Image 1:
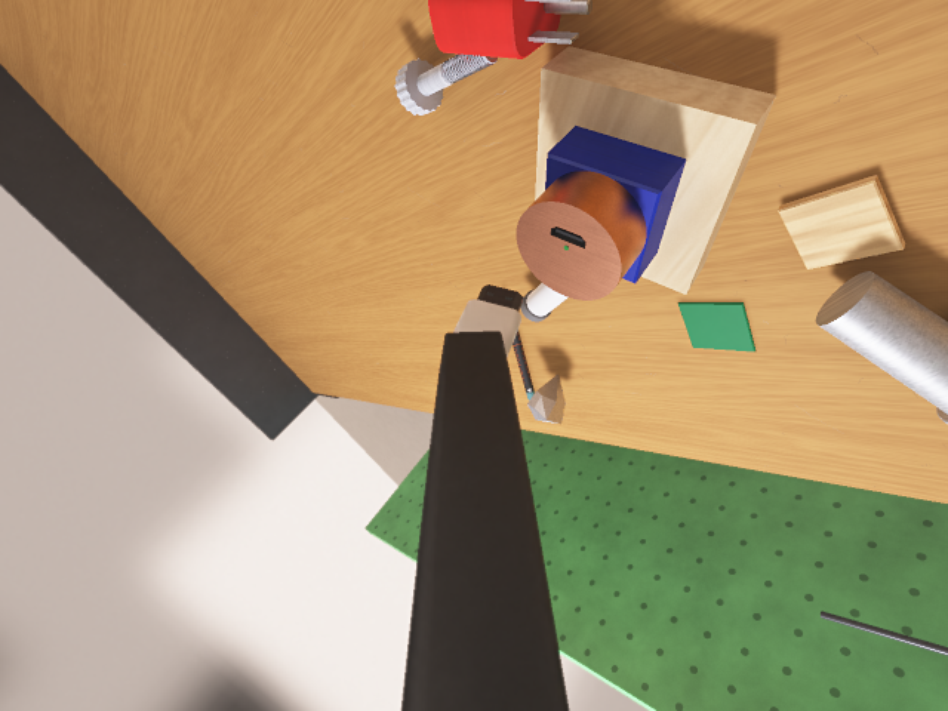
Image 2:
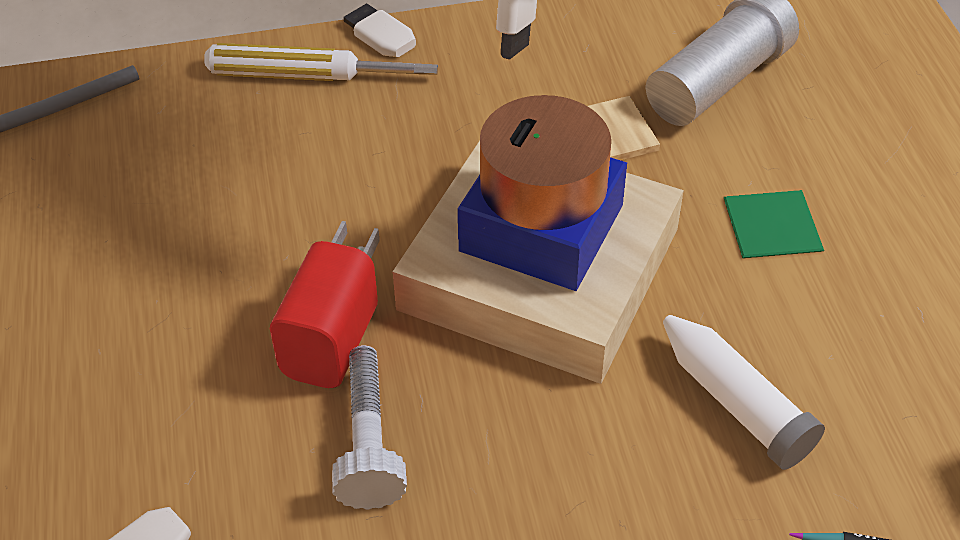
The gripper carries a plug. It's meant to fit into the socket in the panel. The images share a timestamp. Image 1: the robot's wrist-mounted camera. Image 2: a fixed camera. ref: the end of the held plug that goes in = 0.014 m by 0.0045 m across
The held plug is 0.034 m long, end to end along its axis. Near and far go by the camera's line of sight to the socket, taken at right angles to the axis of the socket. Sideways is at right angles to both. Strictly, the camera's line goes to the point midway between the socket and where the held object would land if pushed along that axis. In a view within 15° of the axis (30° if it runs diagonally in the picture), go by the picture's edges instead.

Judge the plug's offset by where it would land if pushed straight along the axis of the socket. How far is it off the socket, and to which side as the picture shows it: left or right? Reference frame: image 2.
3.4 mm to the left
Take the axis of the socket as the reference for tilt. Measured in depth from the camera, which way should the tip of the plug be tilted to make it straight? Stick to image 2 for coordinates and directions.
Away from the camera
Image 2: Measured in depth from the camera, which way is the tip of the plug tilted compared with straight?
Toward the camera
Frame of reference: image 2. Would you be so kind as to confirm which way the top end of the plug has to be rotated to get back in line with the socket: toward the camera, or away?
Toward
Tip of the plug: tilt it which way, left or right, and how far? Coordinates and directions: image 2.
4° to the right
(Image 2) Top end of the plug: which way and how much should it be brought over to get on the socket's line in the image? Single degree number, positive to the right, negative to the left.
-4°
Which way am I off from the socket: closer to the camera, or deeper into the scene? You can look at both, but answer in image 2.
Closer to the camera.
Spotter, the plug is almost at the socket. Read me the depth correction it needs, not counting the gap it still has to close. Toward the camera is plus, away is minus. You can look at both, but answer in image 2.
-2.5 mm
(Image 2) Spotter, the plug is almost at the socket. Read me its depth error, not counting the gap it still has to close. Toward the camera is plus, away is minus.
+2.5 mm
